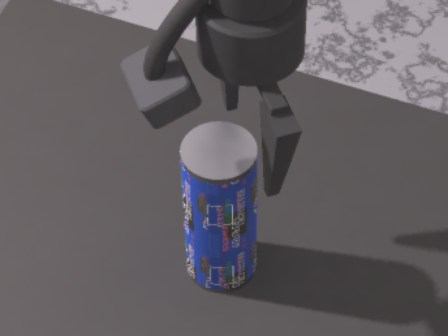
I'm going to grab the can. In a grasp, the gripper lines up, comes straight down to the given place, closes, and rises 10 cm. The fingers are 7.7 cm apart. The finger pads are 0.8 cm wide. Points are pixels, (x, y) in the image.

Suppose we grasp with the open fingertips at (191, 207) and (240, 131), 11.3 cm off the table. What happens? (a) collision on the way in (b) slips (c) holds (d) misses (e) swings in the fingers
c
